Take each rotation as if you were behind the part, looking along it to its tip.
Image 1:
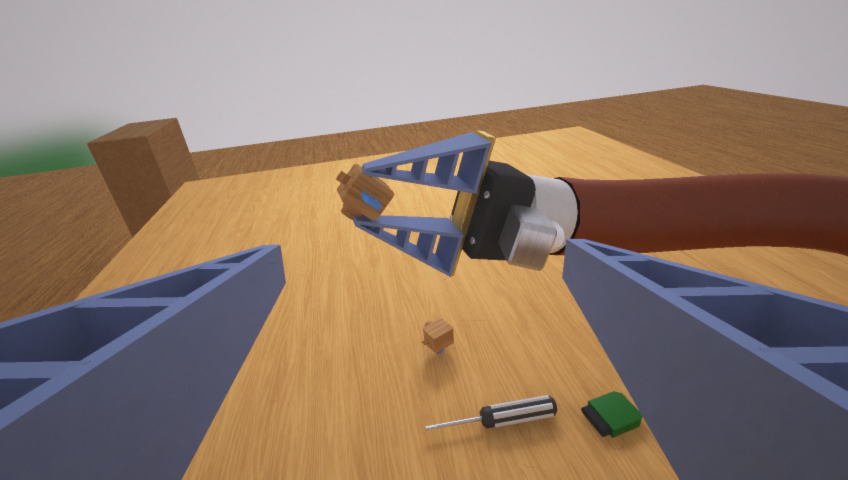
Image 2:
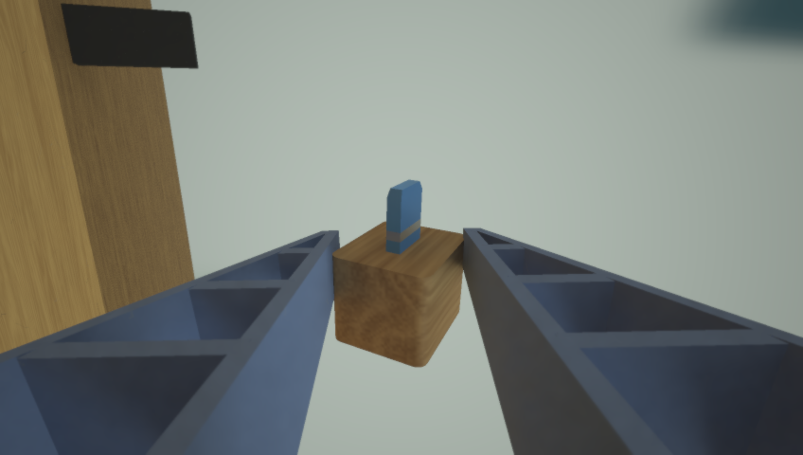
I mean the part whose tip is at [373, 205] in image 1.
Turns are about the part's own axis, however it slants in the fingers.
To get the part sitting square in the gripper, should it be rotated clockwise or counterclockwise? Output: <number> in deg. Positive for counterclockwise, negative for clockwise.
-26

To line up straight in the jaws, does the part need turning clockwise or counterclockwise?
Clockwise
